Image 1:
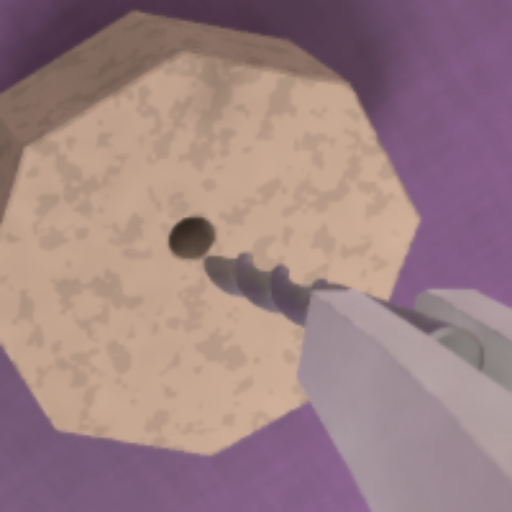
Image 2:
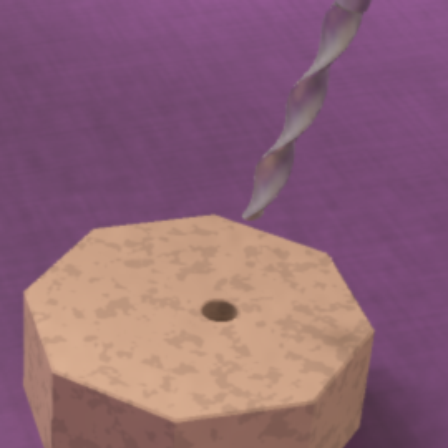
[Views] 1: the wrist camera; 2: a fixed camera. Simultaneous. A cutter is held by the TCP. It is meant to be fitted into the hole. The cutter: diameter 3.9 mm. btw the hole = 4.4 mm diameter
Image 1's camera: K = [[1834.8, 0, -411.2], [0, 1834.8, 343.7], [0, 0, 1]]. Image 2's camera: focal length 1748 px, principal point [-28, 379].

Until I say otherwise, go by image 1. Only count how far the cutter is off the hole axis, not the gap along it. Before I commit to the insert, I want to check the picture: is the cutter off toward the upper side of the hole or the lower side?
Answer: It's off toward the upper side in the picture.

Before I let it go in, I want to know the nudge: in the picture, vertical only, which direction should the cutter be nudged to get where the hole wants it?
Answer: Down

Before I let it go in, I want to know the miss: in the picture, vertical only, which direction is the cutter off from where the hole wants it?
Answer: Up

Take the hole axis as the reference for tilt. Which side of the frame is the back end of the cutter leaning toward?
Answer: Left

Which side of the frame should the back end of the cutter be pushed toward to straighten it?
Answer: Right

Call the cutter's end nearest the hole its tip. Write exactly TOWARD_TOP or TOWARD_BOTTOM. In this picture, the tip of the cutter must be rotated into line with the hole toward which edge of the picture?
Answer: TOWARD_TOP

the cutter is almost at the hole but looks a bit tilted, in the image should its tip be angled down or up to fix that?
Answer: its tip should be angled up.

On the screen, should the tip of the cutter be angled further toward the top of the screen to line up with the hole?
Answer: Yes

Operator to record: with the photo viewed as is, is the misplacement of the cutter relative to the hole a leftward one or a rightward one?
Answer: Leftward

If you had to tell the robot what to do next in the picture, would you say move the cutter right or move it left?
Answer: I'd say move it right.
